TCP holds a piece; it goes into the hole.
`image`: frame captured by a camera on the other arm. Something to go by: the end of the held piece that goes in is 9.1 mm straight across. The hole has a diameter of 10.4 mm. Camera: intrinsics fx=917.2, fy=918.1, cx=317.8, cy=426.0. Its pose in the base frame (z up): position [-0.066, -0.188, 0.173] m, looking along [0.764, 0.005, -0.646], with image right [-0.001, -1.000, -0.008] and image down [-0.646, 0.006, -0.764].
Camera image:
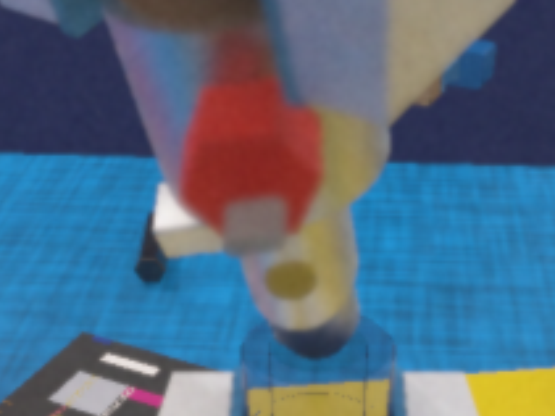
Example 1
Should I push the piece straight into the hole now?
Not yet. Swing the piece's tail end 9 degrees to the right and 17 degrees away from the viewer, pivoting on its leading end. Then slide it straight in.
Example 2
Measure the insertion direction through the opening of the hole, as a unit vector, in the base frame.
[-0.06, 0.01, -1.00]
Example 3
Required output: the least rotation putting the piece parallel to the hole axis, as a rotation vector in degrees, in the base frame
[9, 17, 0]
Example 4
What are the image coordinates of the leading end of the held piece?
[319, 335]
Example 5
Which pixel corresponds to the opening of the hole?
[318, 344]
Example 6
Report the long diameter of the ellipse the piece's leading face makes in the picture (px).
63 px
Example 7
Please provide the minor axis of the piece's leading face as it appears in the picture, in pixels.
46 px
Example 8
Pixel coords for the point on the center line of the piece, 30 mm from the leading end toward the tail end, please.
[258, 77]
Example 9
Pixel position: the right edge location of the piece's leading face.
[350, 331]
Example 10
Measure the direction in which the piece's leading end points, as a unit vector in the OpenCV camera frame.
[0.16, 0.59, 0.79]
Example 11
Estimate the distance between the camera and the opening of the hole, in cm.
9.7 cm
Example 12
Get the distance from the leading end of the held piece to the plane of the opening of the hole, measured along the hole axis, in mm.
1.2 mm
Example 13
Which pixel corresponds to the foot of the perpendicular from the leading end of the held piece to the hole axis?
[318, 334]
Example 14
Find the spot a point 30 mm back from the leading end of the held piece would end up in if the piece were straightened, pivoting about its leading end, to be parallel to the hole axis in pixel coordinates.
[319, 28]
